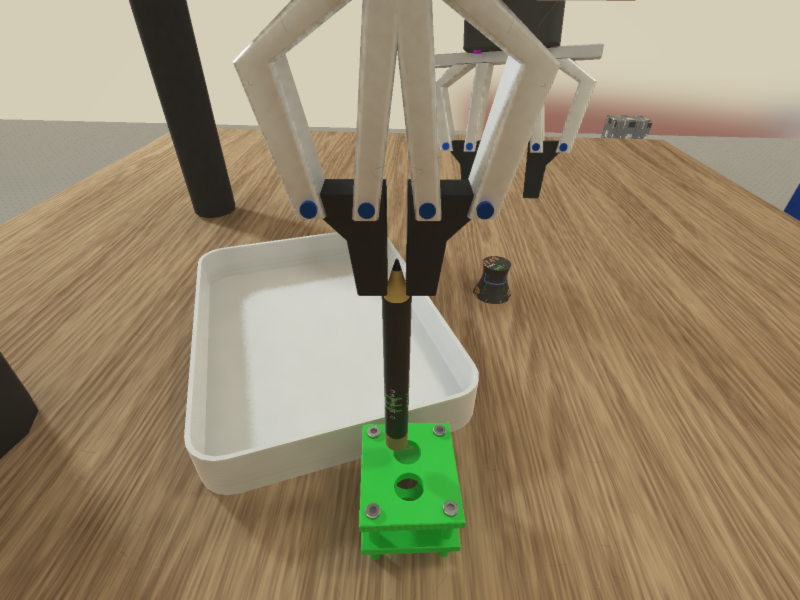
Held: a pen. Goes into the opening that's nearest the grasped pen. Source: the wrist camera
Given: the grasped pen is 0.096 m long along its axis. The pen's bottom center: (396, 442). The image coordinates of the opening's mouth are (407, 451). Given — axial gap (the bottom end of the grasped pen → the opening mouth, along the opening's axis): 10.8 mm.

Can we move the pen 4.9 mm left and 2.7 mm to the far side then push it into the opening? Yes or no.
No. That move goes the wrong way. Move the pen 4.9 mm right and 2.7 mm to the far side. Then push it straight in.
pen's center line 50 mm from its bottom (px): (396, 363)
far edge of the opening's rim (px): (407, 439)
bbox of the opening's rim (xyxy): [393, 439, 421, 464]
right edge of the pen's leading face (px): (405, 442)
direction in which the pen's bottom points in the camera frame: [-0.01, 0.79, 0.61]
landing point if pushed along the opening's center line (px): (396, 456)
